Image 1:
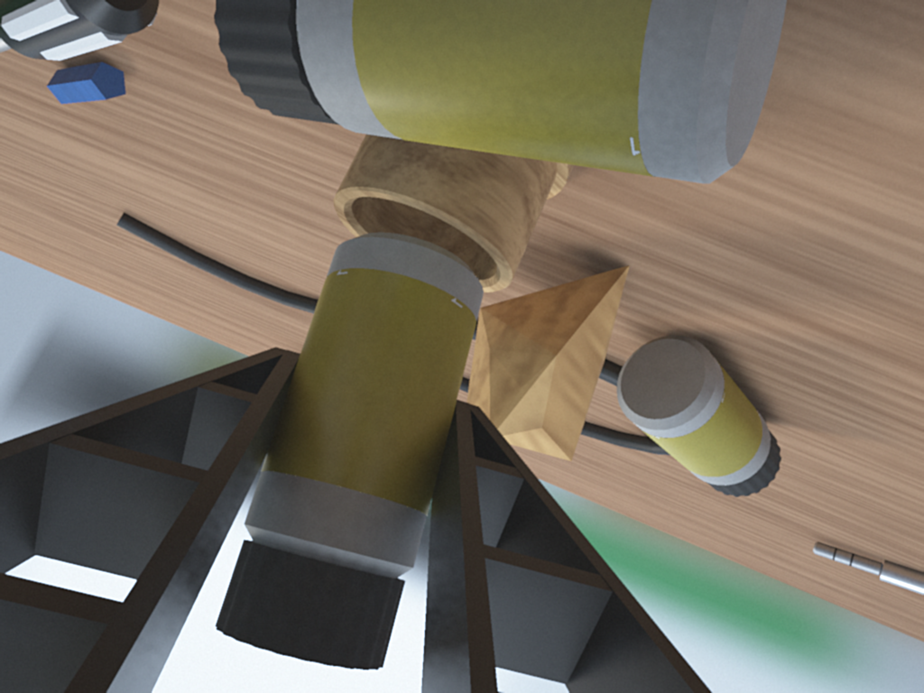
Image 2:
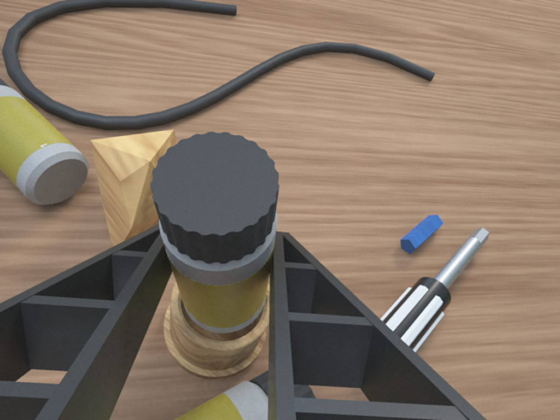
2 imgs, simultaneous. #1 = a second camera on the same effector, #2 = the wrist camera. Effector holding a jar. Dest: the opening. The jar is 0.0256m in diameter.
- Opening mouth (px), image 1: [421, 245]
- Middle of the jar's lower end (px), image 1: [412, 265]
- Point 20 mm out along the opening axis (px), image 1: [372, 351]
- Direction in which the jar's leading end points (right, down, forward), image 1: [0.24, -0.92, 0.30]
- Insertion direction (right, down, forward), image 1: [0.39, -0.89, 0.23]
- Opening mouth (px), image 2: [223, 299]
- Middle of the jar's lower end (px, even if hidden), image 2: [225, 294]
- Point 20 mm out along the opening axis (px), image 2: [231, 269]
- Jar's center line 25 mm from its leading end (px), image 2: [222, 259]
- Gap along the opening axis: 3.9 mm
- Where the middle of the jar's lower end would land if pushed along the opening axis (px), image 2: [223, 299]
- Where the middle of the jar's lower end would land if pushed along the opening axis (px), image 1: [421, 245]
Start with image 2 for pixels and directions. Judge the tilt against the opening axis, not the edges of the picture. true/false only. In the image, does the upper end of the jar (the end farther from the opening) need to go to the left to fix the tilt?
false
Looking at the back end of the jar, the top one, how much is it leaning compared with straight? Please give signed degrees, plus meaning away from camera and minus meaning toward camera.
-6°
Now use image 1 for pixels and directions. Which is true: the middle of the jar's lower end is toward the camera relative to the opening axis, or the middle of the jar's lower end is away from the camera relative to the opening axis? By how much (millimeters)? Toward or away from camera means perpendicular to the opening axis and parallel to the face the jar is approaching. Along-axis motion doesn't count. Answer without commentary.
0.1 mm toward
